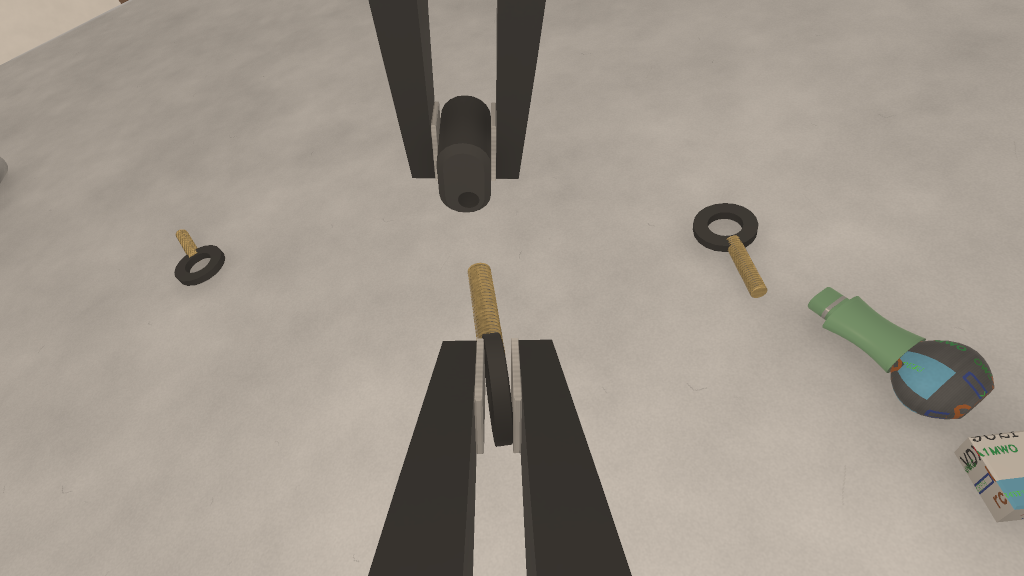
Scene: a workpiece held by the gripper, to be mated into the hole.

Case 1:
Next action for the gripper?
Swing the workpiece's tail end 7.2 degrees left and 2.1 degrees farther from the camera, pivoting on its tip. Move the workpiece 3.4 mm left and 10.5 mm farther from the camera. Then push it straight in.
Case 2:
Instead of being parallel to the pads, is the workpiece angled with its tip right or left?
Left
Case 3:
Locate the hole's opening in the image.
[468, 200]
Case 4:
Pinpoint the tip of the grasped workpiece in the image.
[479, 270]
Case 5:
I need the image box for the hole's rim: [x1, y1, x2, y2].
[457, 192, 479, 207]
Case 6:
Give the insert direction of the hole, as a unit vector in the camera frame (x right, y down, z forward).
[-0.02, -0.79, 0.61]
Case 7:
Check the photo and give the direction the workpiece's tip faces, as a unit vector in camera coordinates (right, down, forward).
[-0.15, -0.76, 0.63]
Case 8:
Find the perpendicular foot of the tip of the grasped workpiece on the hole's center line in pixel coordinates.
[465, 295]
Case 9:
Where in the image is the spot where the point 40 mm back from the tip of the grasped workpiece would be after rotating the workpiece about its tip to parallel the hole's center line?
[476, 420]
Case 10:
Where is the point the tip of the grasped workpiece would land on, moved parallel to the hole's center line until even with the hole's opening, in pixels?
[480, 173]
